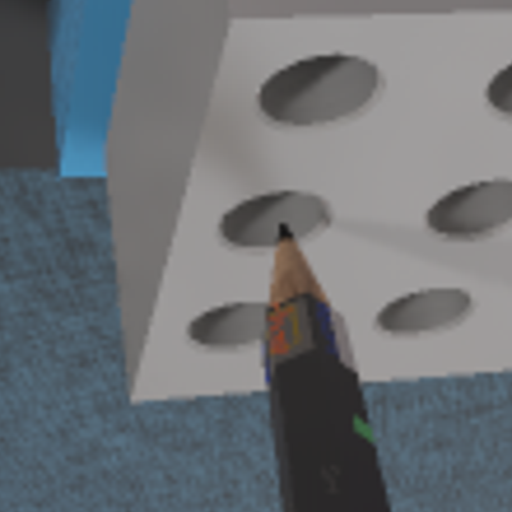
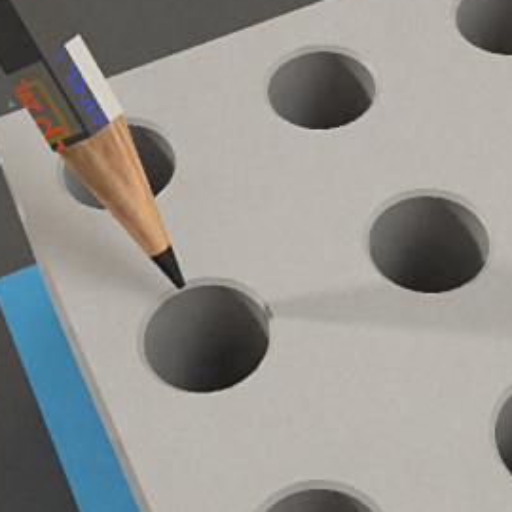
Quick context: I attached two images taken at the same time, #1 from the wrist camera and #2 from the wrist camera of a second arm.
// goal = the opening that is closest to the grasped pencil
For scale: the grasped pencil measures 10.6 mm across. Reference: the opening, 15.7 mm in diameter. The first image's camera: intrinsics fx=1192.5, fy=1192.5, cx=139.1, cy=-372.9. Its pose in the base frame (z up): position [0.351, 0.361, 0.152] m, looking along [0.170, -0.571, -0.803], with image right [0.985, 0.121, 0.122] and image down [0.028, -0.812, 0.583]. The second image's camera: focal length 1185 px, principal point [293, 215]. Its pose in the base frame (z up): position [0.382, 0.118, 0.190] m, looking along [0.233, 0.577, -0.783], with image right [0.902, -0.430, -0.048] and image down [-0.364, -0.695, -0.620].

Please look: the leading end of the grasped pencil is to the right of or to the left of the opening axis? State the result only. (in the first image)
Right
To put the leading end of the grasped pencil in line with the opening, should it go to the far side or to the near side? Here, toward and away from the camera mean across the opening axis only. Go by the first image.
Far side
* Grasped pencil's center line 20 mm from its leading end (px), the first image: [299, 316]
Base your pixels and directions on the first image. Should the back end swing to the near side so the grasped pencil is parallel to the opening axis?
No
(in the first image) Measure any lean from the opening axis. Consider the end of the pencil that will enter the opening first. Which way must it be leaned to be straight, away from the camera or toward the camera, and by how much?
Toward the camera, 34°
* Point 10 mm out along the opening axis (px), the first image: [290, 296]
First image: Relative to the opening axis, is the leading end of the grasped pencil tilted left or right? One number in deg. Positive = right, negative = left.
1
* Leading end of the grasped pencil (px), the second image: [181, 286]
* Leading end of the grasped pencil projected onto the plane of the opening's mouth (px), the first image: [278, 203]
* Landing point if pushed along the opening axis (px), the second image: [184, 301]
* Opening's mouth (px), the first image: [274, 224]
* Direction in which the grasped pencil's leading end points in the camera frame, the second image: [0.44, 0.81, 0.38]
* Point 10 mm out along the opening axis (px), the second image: [196, 287]
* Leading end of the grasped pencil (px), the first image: [283, 226]
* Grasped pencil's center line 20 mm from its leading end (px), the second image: [100, 151]
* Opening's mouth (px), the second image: [206, 333]
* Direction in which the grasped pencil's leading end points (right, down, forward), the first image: [0.02, -0.04, 1.00]
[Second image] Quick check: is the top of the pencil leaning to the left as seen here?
Yes.
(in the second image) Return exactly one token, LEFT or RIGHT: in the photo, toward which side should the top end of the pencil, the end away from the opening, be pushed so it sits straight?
RIGHT
